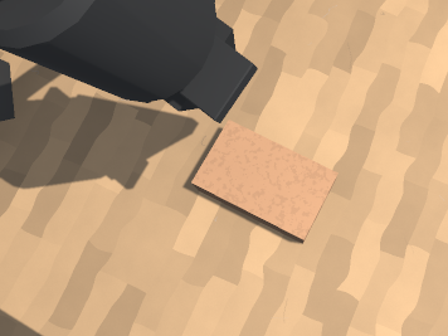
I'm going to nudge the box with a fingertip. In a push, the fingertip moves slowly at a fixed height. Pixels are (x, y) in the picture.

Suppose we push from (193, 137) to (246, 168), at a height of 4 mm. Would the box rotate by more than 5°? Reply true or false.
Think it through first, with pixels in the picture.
In the picture, it goes mostly right.
The center of mass is at (265, 181).
The push's line passes through the center of mass.
Pushing right, through the center of mass, slides it with almost no turn.
Answer: false
